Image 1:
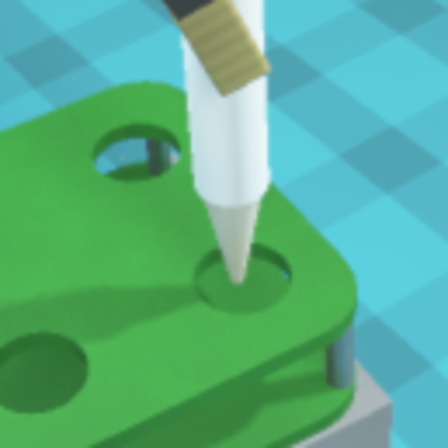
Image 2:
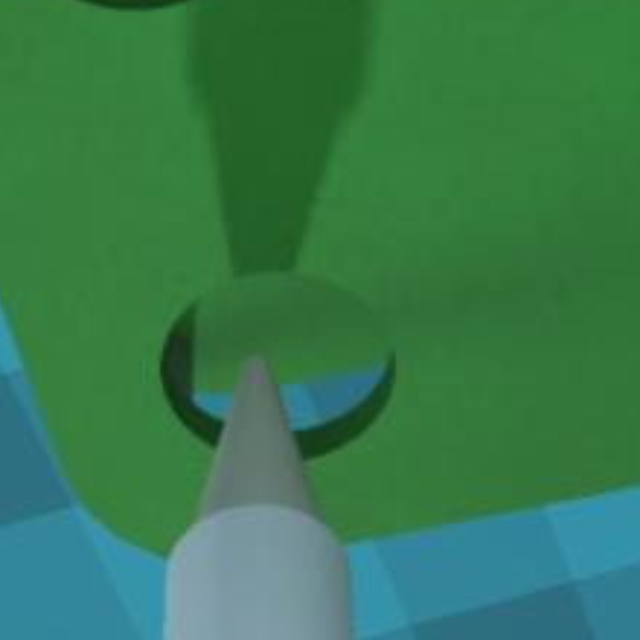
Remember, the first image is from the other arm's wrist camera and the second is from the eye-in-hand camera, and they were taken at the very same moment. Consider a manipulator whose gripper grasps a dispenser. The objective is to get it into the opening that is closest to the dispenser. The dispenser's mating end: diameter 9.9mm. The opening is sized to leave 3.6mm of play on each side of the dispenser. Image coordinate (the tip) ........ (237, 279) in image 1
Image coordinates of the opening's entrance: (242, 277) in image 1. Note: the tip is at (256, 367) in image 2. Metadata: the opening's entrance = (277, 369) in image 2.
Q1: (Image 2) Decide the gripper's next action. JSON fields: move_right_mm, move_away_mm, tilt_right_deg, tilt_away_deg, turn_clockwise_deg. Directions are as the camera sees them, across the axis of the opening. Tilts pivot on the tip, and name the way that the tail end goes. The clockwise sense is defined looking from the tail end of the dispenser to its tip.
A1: {"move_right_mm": 1.5, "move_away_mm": 1.3, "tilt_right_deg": 0, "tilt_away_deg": 0, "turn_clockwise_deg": 0}
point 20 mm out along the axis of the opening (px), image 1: (237, 192)
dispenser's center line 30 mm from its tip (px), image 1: (229, 146)
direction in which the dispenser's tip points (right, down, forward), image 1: [0.10, 0.77, 0.63]
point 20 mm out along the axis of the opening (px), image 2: (282, 549)
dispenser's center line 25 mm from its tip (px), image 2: (259, 600)
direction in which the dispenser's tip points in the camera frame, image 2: [0.00, -0.53, 0.85]
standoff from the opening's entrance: 1.5 mm
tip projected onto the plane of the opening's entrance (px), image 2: (256, 355)
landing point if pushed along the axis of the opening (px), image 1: (237, 285)
